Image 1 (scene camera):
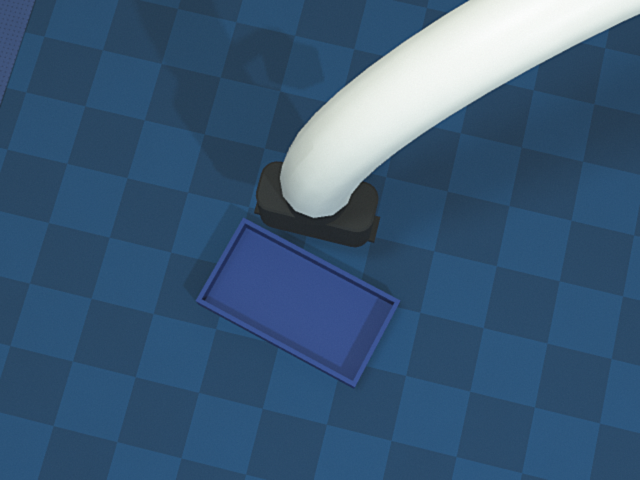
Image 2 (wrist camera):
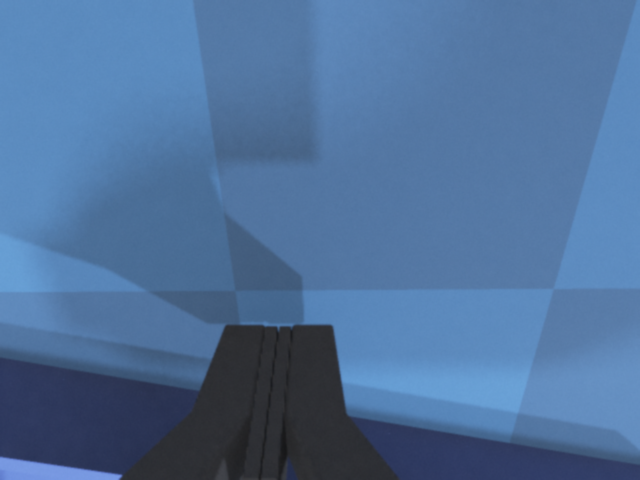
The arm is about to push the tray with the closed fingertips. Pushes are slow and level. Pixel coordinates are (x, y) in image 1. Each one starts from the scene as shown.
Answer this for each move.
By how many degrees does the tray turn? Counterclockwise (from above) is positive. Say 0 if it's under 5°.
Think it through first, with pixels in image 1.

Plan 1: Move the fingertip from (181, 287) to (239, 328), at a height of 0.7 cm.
Center of mass: (298, 303)
Looking along the push, its line passes 5.0 cm right of the center of mass.
Pushing on the right turns it counterclockwise.
Answer: 21

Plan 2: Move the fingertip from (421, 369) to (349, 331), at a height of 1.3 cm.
Center of mass: (298, 303)
Looking along the push, its line passes 0.1 cm left of the center of mass.
That leaves almost no lever to turn it.
Answer: 0

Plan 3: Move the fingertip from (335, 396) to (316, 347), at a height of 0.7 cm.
Center of mass: (298, 303)
The line of the push goes through the center of mass.
The fingertip meets that side 50° from head-on, so it slides along it, and the force ends up right of the center of mass.
That turns it counterclockwise.
Answer: 13
